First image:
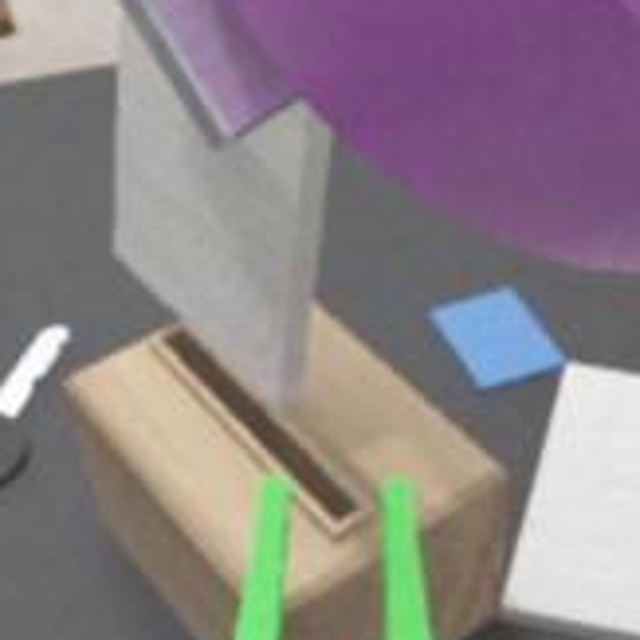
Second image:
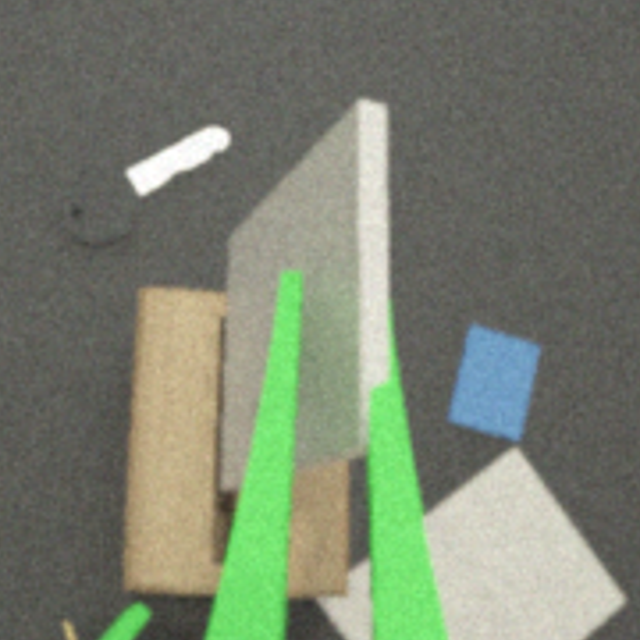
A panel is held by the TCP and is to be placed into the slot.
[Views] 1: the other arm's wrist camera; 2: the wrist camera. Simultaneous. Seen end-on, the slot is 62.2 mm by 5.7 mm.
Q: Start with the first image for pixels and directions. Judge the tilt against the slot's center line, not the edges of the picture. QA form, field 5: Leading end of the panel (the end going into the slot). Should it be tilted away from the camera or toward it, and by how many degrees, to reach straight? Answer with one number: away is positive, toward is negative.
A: 7°

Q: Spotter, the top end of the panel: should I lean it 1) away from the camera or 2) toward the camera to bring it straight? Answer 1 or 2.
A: 2

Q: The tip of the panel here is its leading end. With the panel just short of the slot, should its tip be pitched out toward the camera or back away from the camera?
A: Back away from the camera

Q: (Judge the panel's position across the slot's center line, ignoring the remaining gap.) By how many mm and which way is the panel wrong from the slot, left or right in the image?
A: 7 mm left

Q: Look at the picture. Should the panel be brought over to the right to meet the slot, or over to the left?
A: right

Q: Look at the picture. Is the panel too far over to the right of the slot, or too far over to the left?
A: left

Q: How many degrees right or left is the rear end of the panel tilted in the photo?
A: 10° right.

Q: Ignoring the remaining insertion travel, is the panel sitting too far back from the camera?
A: Yes.

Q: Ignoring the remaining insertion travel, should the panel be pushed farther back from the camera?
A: No.
